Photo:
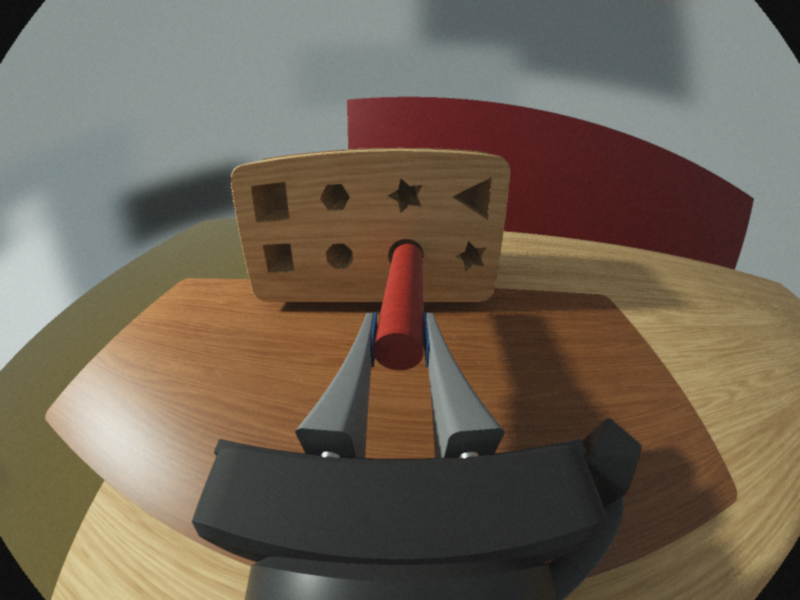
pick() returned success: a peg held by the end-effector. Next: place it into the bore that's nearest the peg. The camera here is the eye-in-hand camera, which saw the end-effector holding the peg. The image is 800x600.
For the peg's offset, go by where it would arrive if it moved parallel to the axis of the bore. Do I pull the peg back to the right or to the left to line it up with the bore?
left
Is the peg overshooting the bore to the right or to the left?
right
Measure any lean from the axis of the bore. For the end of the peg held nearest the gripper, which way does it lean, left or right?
left
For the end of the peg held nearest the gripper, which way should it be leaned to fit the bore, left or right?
right
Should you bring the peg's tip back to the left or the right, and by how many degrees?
The left, 4°
